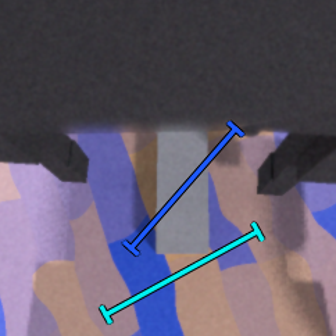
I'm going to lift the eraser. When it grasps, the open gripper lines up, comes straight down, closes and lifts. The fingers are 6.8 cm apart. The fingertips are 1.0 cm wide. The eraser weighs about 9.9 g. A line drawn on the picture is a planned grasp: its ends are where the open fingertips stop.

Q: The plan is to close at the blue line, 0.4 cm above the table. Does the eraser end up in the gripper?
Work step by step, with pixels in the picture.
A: Open fingertips: [131, 248] and [235, 128]
Way in: clear.
The fingers overlap it by 0.7 cm from their tips.
Width at the pads: 4.1 cm
Once gripped, the pads press on it about 5° from head-on.
Weight: about 9.9 g
Center of mass: [182, 190], 0.1 cm horizontally from the middle of where it's gripped
The pads can hold that.
Answer: Yes
